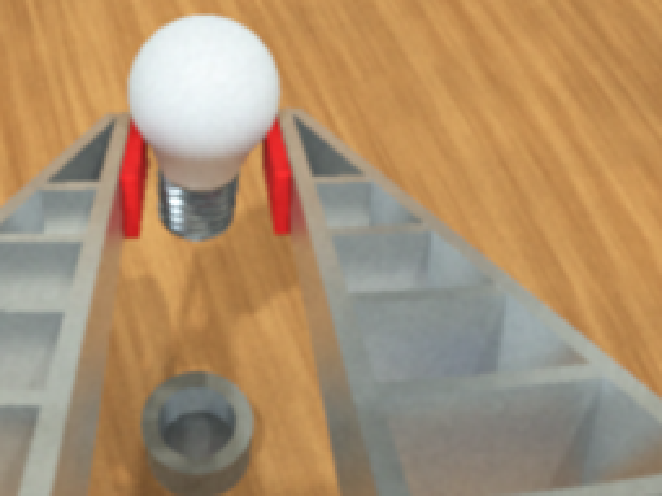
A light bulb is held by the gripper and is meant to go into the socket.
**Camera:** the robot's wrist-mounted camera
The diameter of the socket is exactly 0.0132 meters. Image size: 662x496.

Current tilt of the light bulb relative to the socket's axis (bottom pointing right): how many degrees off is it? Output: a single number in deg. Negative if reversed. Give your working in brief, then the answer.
Bottom at [196, 213]
30 mm back along its center line: [205, 62]
If it were straight, that would be at [191, 82]
The difference has a component of 16.0 px right
At about 7.81 px/mm, that's 16.0 / 7.81 = 2.0 mm
Its top leans asin(2.0 / 30) = 4° that way, so its bottom points left
Answer: -4
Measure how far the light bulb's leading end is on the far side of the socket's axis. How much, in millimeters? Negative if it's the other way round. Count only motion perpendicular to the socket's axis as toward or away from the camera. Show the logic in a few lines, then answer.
Bottom at [196, 213], socket at [196, 421]
Gap along the axis ≈ 32.7 mm
Pushed straight in, it lands at [200, 312]
Its miss has a component of 109.0 px away from the camera
Scale that way ≈ 5.18 px/mm
Offset = 109.0 / 5.18 = 21.0 mm
Answer: +21.0
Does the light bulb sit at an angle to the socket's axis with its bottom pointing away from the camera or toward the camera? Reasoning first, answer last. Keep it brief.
If it were straight, the light bulb would be seen about 33° from end-on
It's seen about 40° from end-on
Its top leans 40 - 33 = 7° away from the camera, so its bottom points toward the camera
Answer: toward
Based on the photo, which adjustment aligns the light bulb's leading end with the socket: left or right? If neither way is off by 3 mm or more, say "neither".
neither
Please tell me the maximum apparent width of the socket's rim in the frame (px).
78 px
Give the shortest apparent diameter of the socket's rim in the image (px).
71 px
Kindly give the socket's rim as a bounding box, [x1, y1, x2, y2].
[157, 386, 235, 457]
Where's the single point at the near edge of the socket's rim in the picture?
[198, 458]
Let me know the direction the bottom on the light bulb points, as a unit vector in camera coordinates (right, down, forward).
[-0.05, 0.75, 0.66]
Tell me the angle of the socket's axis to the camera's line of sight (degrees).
21 degrees
